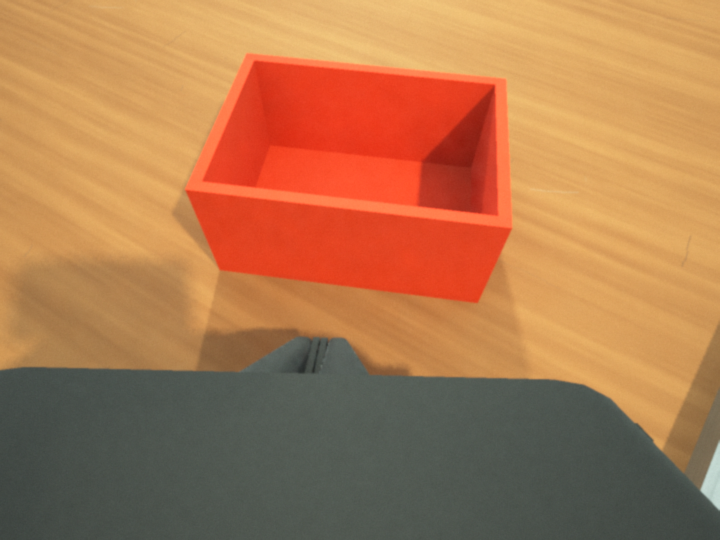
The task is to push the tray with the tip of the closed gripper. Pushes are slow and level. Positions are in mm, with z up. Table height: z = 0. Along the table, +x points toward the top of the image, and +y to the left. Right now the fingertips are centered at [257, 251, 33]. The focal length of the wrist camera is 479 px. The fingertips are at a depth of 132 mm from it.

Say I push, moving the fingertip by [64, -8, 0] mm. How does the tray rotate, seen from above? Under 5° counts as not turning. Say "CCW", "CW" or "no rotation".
no rotation
